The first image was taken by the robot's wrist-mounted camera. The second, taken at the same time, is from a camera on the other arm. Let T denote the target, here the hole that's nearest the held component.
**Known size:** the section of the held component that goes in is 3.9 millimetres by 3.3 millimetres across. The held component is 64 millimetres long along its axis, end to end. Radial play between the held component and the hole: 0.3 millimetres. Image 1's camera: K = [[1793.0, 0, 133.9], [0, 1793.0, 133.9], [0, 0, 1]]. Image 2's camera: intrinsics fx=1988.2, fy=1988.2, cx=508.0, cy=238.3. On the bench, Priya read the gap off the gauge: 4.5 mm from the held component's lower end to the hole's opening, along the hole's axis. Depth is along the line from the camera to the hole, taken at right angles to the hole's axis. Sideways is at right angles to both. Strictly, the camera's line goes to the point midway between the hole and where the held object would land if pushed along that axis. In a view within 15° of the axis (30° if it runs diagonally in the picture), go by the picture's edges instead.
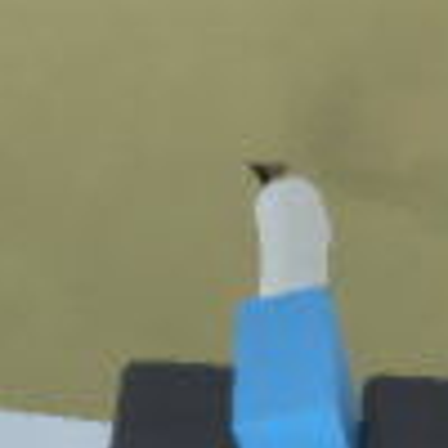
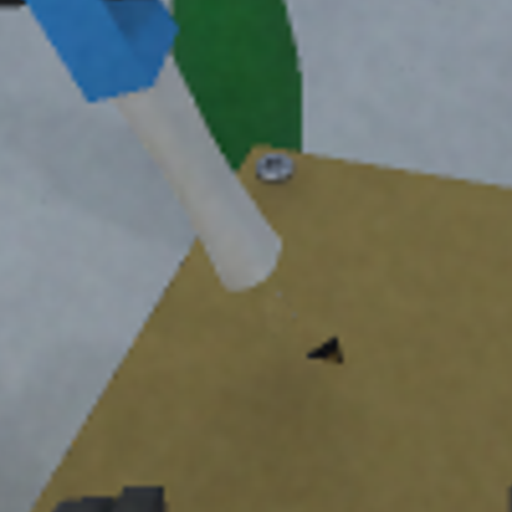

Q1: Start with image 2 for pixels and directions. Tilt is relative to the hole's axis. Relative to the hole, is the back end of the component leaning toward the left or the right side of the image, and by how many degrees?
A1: Toward the left side, 19 degrees
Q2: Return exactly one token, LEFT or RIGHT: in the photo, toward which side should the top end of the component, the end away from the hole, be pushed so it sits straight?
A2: RIGHT
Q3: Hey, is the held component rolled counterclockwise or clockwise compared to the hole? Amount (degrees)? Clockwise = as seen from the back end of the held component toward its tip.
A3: Can't tell exactly from this view: somewhere between 3° clockwise and 33° counterclockwise. I'd look again from closer, or from another side.
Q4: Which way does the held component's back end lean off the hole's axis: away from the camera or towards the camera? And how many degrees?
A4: 7° away
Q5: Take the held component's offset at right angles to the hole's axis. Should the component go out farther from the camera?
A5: No
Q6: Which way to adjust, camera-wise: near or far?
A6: Near.
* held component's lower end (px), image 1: x=291, y=184
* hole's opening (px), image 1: x=269, y=175
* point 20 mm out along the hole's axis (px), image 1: x=207, y=249
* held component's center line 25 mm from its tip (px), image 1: x=294, y=274
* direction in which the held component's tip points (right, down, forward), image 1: [0.07, -0.33, 0.94]
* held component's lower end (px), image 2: x=289, y=325
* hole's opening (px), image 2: x=328, y=351
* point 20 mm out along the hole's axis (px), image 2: x=313, y=232
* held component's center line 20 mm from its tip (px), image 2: x=218, y=206
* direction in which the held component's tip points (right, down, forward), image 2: [0.36, 0.73, 0.58]
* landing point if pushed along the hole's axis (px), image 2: x=293, y=351
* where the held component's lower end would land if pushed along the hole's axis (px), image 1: x=304, y=168
